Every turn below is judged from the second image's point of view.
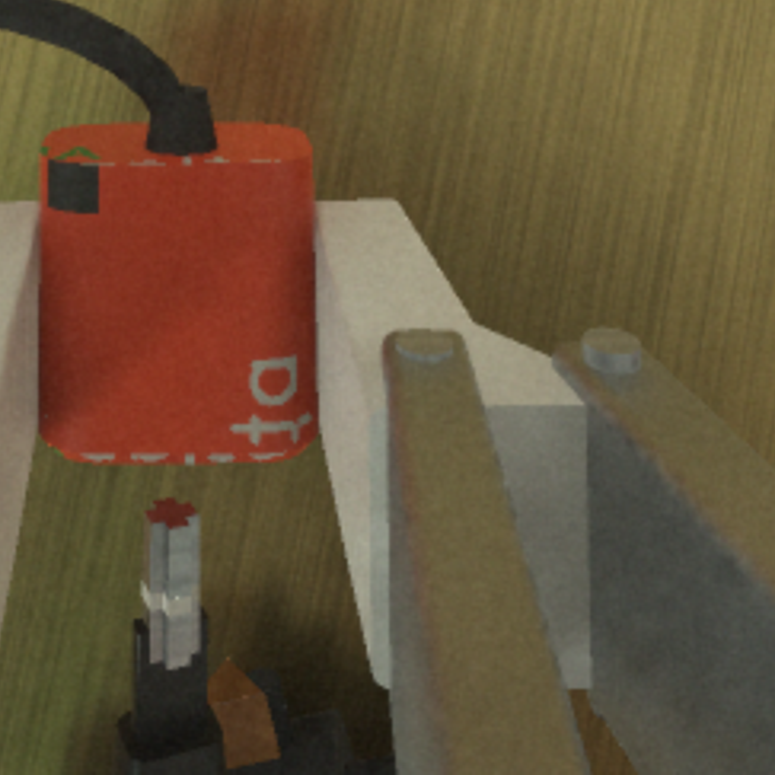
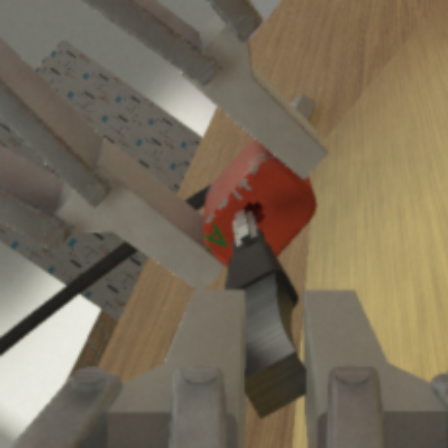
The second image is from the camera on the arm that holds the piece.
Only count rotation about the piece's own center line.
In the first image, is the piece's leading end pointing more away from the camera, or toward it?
toward

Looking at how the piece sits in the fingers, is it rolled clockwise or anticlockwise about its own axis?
anticlockwise

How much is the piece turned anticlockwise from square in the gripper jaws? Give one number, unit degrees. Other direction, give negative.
27
